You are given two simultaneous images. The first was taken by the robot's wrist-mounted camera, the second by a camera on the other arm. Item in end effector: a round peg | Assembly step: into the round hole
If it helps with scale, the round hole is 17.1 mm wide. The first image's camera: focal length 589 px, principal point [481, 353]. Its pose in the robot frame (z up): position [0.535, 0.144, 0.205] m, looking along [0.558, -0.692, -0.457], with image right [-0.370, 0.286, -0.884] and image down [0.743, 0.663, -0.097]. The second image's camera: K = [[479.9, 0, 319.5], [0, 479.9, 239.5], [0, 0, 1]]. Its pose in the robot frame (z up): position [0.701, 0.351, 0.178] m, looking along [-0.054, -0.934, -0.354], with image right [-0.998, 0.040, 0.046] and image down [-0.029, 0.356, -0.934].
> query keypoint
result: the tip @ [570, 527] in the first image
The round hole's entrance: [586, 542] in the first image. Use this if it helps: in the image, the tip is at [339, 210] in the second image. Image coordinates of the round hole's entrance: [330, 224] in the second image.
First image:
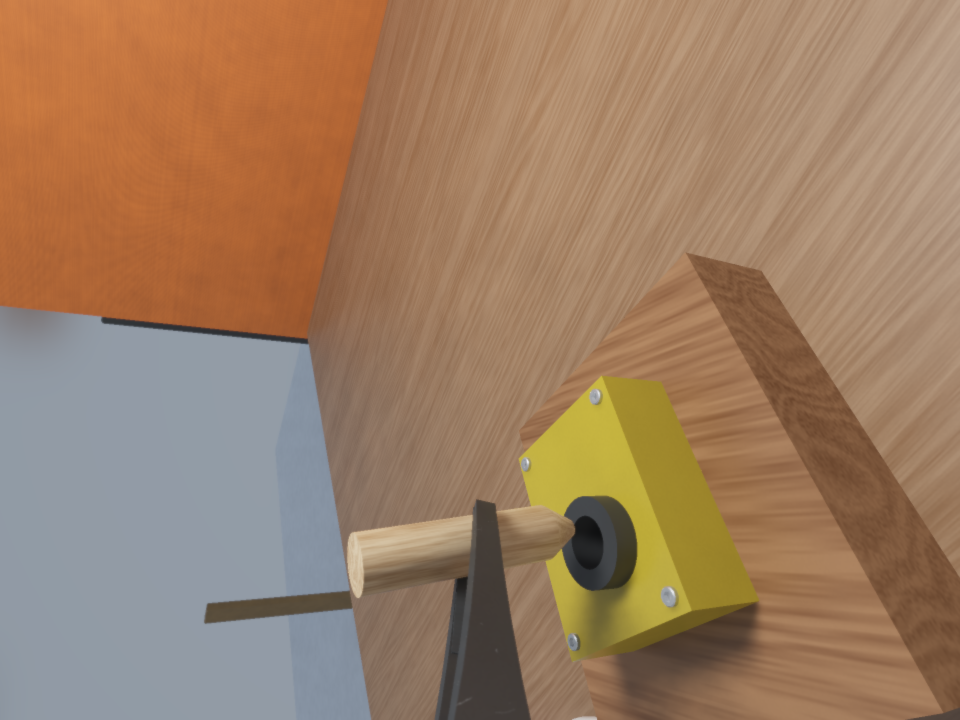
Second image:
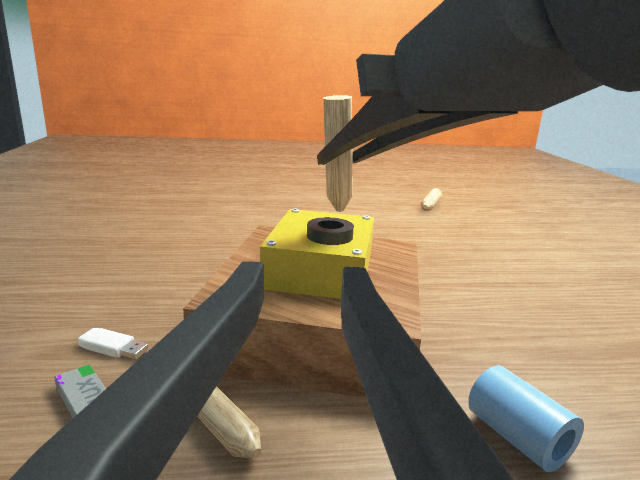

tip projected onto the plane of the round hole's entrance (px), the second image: [339, 223]
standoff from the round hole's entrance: 9.0 mm
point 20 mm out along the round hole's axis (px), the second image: [332, 194]
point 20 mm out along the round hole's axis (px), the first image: [536, 545]
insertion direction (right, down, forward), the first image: [0.88, 0.10, 0.46]
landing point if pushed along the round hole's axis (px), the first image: [592, 526]
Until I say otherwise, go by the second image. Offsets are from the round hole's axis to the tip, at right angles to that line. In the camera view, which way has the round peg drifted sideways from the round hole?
To the right
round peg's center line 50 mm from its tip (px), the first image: [424, 552]
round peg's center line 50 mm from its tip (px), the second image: [338, 131]
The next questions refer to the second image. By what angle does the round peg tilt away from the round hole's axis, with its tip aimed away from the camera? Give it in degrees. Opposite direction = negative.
4
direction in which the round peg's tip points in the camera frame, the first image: [0.89, -0.01, 0.45]
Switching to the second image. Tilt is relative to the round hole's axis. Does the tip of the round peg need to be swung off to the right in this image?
No.
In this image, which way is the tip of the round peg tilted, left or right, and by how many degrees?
Right, 5 degrees
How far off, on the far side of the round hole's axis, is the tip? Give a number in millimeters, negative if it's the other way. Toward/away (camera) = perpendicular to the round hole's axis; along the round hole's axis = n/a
2.7
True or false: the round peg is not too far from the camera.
False
